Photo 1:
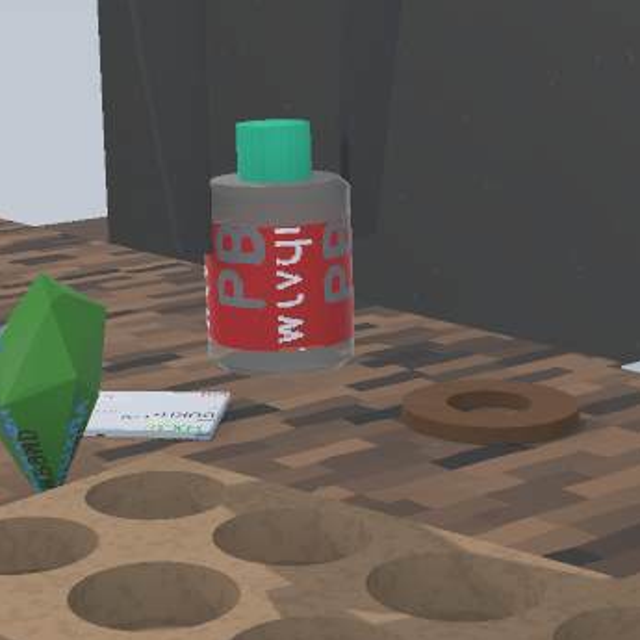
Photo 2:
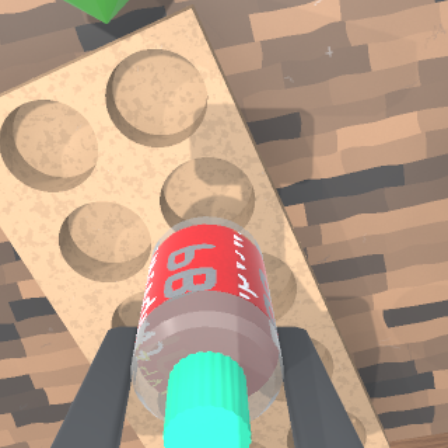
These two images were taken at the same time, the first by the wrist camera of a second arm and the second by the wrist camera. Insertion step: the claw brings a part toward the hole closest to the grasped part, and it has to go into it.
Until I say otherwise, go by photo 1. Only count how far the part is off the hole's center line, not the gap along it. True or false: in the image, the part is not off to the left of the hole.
False
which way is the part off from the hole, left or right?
left
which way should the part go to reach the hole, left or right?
right
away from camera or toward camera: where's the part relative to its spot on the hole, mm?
away from camera, 1.3 mm
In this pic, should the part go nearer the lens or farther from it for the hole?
Nearer
